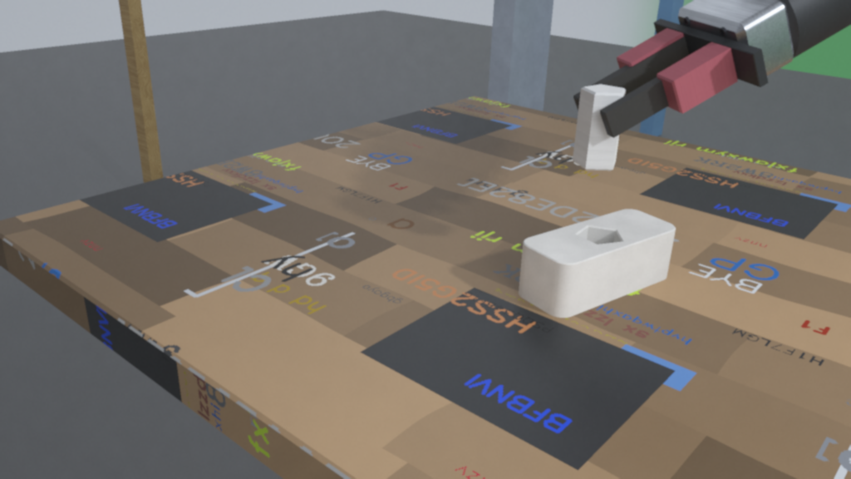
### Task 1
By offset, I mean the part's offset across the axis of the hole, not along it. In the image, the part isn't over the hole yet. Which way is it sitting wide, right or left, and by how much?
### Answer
Left, 8 mm
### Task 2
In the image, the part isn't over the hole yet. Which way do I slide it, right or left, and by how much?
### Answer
Right, 8 mm
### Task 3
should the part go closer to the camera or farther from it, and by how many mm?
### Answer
closer to the camera, 9 mm
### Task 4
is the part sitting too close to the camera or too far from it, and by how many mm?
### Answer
too far from the camera, 9 mm
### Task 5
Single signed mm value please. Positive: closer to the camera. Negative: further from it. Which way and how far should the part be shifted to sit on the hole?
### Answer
9
